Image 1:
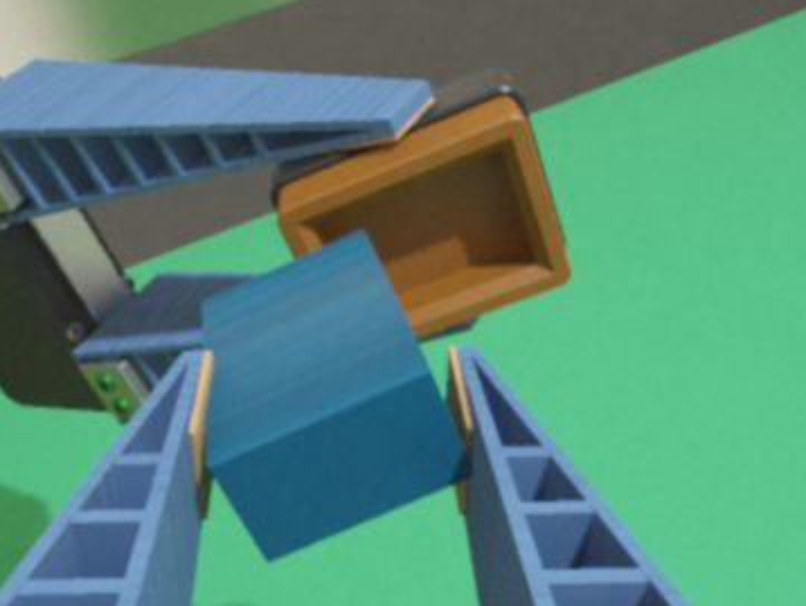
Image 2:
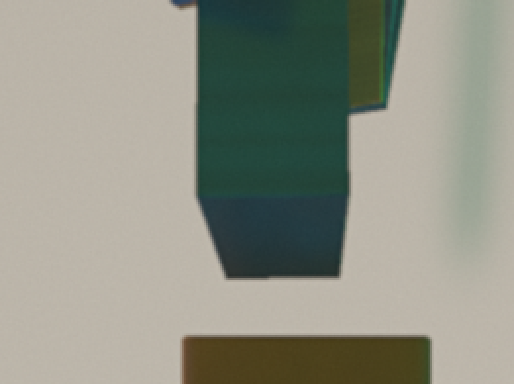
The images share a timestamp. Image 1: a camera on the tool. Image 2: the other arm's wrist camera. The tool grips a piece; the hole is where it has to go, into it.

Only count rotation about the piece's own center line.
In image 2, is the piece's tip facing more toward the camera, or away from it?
Toward
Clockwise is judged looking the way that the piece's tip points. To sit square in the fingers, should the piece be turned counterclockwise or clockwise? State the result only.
Clockwise
